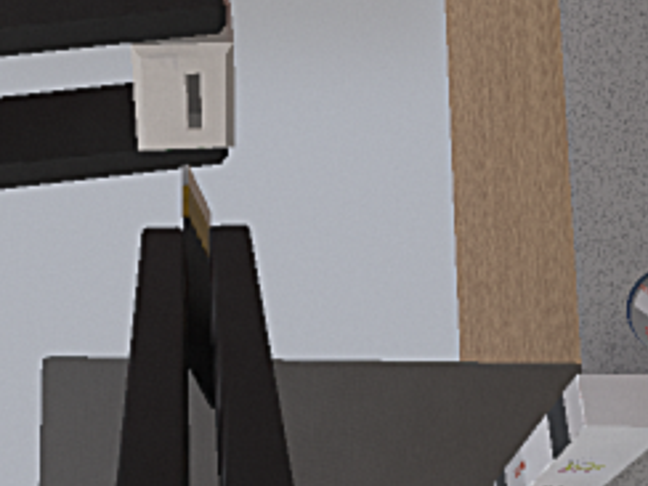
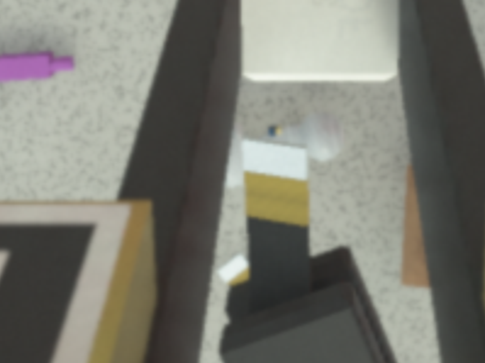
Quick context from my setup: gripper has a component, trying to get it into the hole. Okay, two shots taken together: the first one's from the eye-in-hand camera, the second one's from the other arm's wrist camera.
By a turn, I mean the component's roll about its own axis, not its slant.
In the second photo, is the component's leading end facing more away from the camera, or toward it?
Toward
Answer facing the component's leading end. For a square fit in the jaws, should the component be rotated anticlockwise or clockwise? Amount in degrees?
19° anticlockwise
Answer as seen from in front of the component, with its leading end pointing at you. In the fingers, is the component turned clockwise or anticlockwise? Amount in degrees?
19° clockwise
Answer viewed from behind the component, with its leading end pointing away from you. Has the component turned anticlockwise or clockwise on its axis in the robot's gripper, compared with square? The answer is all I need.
Anticlockwise
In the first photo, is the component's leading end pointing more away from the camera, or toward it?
Away
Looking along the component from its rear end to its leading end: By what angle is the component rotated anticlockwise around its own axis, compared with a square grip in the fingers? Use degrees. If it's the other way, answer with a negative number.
19
